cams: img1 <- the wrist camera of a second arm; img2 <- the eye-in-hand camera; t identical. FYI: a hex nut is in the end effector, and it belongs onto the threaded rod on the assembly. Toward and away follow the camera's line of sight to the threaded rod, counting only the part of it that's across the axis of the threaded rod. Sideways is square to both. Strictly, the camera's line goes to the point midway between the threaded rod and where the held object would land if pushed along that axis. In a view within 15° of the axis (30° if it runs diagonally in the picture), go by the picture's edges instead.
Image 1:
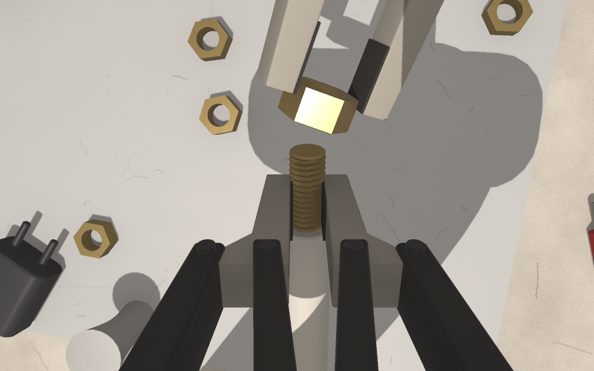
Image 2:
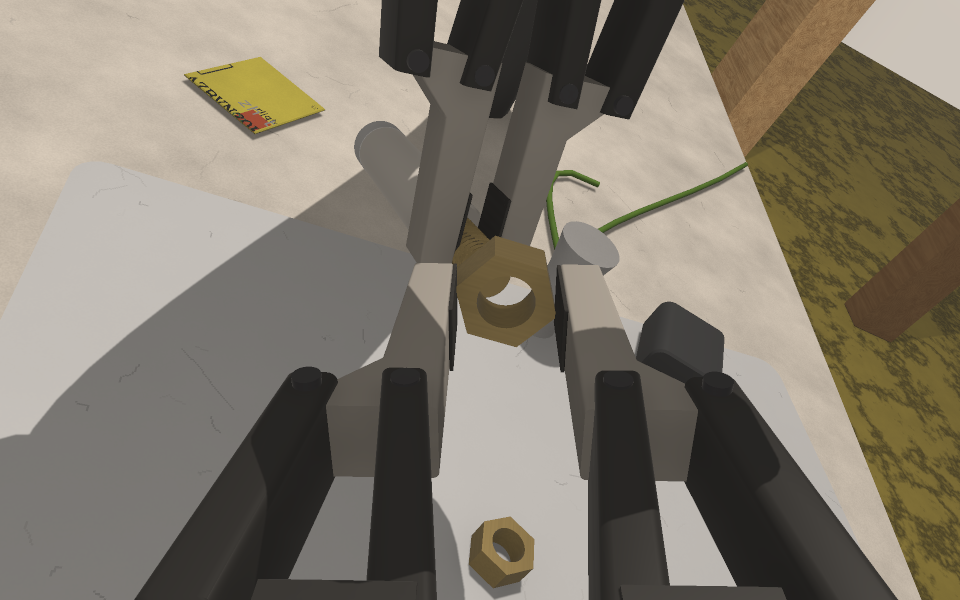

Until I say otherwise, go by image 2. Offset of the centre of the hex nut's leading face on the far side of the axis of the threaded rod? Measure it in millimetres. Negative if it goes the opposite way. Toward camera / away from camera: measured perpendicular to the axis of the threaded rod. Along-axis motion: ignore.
-3
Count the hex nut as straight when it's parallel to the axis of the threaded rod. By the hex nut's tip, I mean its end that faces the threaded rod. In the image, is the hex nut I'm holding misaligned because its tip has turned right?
Yes
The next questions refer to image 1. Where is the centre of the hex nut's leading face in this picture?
(312, 120)
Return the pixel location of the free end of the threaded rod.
(307, 150)
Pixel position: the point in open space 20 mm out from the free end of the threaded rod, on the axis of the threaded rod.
(308, 88)
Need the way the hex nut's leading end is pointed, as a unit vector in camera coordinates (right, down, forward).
[-0.33, 0.88, 0.34]
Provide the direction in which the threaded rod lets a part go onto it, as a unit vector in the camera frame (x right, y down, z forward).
[0.00, 0.89, 0.46]
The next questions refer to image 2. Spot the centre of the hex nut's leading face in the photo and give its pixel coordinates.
(505, 280)
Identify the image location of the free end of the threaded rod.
(488, 276)
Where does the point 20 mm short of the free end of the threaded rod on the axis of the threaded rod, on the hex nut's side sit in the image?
(520, 314)
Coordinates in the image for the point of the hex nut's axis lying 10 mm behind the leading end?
(506, 302)
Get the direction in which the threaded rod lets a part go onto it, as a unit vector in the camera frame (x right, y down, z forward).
[-0.33, -0.43, 0.84]
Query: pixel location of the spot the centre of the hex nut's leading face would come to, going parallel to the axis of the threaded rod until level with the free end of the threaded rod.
(487, 260)
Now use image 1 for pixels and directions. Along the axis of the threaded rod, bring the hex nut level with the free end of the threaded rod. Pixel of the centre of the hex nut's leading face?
(311, 155)
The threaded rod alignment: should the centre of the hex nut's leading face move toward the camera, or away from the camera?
away
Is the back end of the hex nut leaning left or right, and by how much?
Right, 19°
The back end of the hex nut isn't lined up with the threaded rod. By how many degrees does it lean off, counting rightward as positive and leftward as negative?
+19°
